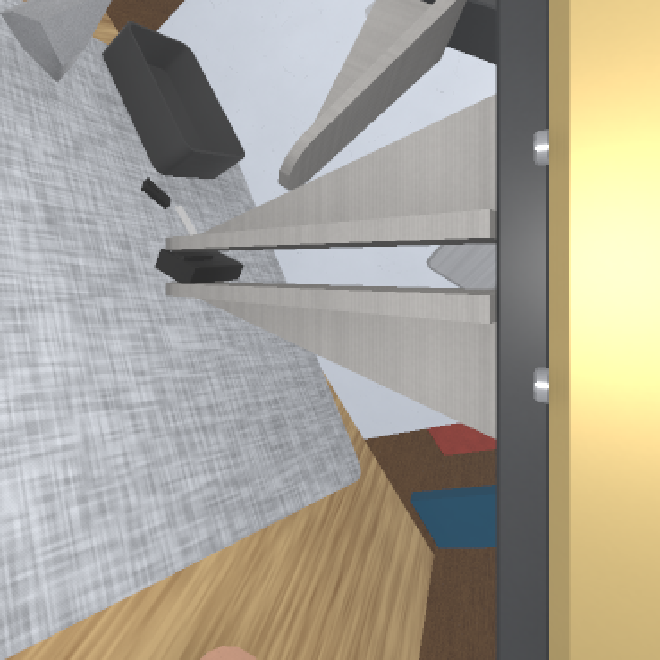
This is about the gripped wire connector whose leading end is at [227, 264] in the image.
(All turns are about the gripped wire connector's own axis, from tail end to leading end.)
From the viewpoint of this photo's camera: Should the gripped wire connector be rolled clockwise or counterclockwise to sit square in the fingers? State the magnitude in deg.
25.6° counterclockwise
